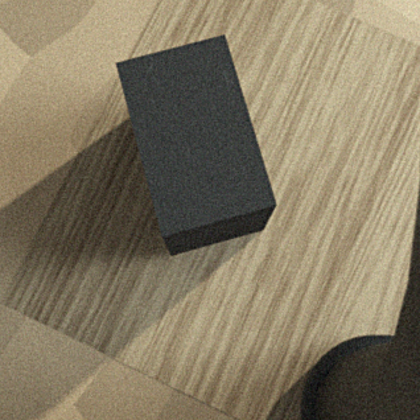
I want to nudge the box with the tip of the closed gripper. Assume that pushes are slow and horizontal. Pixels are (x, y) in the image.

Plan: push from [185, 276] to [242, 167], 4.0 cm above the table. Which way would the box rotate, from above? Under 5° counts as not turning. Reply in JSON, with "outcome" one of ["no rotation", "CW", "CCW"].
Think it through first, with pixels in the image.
In the image, it goes mostly up.
The center of mass is at [196, 153].
The push's line passes right of the center of mass.
Pushing up, right of the center of mass, turns it counterclockwise.
Answer: {"outcome": "CCW"}
